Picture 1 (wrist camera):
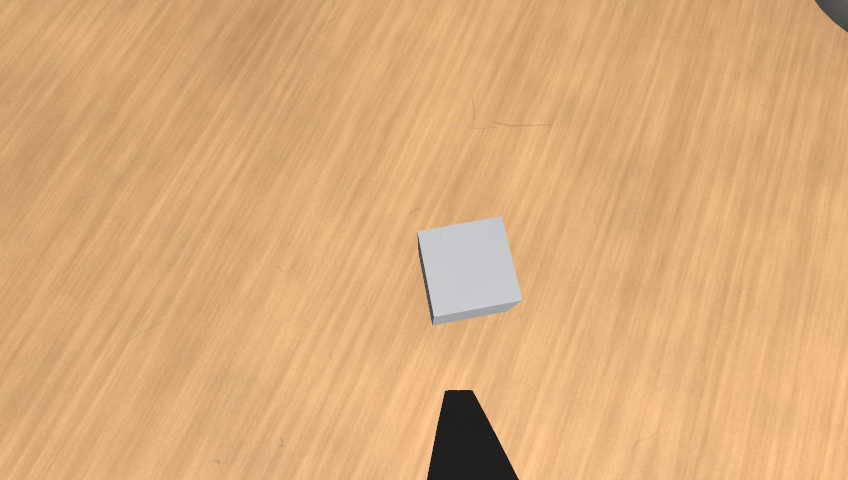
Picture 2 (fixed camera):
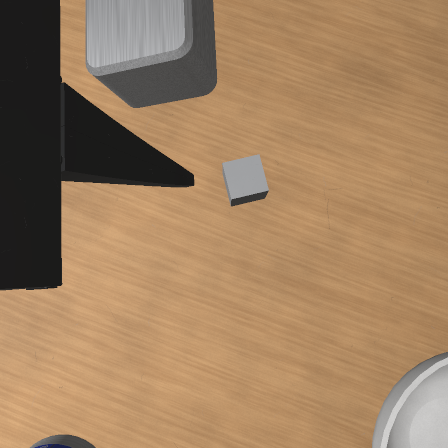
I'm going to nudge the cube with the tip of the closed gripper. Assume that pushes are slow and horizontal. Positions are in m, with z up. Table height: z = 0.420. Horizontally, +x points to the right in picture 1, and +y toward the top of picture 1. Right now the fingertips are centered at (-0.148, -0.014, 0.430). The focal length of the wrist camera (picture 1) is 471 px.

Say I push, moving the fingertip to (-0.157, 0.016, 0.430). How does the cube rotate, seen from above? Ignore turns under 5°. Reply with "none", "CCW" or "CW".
CW

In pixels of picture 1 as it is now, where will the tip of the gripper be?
(426, 299)

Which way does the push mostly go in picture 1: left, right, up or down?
up

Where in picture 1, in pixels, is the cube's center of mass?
(465, 273)

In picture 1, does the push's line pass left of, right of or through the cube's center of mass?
Left of it

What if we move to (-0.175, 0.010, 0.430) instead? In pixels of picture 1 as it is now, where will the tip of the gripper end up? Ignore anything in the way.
(367, 318)

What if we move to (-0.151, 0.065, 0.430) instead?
(444, 152)
